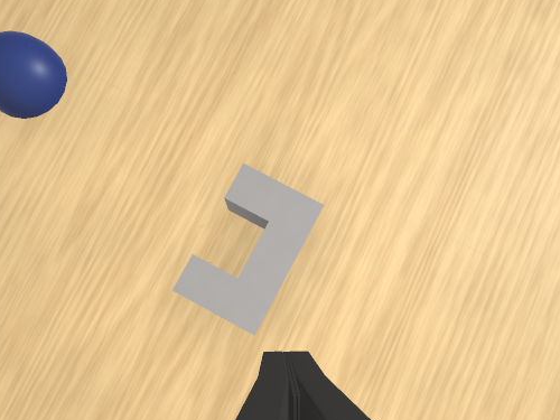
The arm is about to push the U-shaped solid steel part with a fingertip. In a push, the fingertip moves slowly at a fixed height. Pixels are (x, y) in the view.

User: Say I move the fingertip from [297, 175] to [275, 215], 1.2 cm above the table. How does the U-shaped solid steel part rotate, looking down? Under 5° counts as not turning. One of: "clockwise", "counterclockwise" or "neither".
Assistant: neither

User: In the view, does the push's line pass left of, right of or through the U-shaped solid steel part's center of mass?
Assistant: Through it

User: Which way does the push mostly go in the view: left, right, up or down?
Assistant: down
